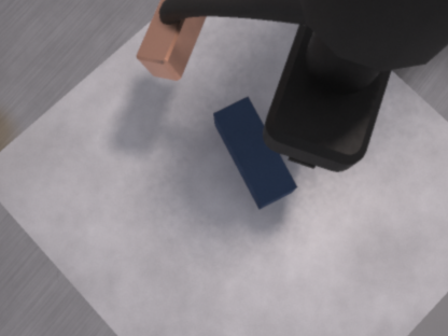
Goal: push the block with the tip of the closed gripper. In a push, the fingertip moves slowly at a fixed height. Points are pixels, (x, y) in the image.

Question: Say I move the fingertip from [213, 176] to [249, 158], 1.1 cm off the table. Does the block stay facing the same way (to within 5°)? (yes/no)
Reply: yes
